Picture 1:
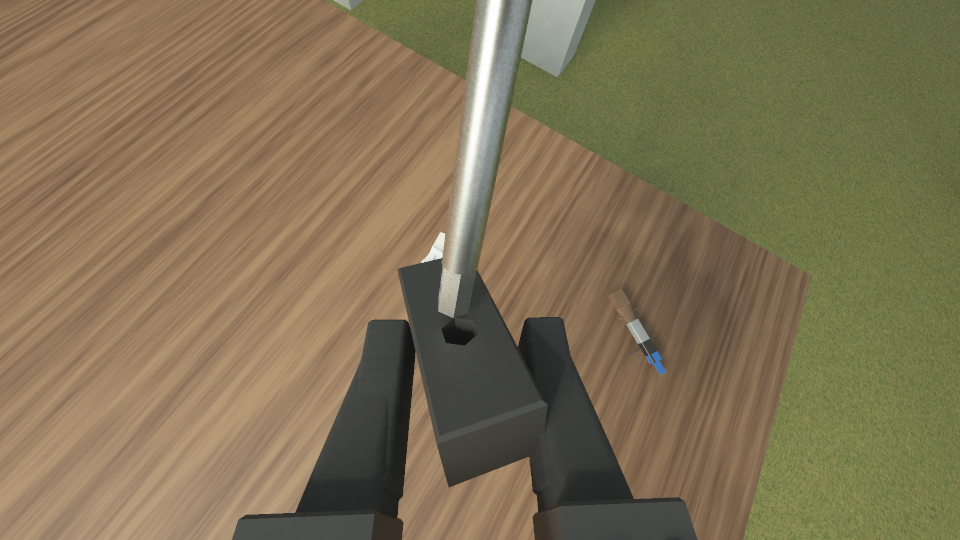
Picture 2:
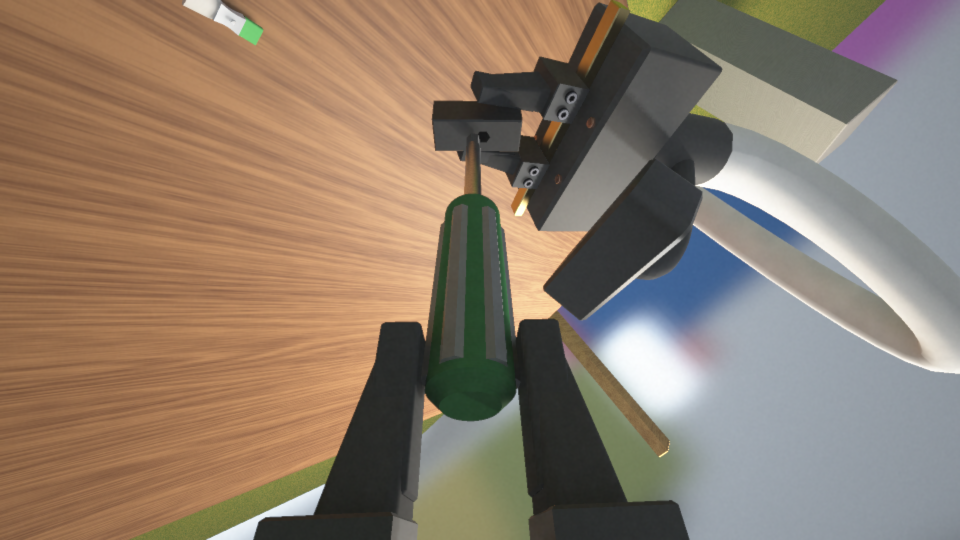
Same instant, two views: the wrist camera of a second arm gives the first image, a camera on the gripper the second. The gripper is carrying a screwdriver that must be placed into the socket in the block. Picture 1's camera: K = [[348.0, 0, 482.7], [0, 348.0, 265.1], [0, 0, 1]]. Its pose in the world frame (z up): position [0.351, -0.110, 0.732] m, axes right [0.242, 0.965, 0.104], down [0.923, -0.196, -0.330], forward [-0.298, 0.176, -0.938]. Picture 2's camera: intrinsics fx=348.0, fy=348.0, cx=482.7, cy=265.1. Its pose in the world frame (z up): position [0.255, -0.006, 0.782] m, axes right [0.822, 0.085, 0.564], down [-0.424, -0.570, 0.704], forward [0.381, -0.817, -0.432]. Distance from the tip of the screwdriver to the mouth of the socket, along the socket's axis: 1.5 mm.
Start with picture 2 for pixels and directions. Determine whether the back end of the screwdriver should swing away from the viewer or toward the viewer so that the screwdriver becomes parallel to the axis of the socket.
Away

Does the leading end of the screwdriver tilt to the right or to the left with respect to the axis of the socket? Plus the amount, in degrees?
0°

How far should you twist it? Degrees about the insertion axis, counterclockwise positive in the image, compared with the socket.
+13

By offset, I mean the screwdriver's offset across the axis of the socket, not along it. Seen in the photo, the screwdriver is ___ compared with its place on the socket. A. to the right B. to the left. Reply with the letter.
B

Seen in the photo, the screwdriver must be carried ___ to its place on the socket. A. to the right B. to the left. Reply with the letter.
A
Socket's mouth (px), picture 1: x=459, y=331
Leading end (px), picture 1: x=452, y=308
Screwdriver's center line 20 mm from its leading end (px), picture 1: x=468, y=210
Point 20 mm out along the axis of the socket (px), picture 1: x=447, y=238
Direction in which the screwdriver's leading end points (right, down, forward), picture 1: [-0.17, 0.82, 0.55]
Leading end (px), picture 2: x=473, y=139
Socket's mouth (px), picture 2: x=482, y=137
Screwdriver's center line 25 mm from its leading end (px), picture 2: x=473, y=162
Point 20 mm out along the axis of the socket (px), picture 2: x=483, y=165
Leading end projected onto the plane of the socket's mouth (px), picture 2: x=473, y=137
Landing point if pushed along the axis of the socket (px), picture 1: x=453, y=313
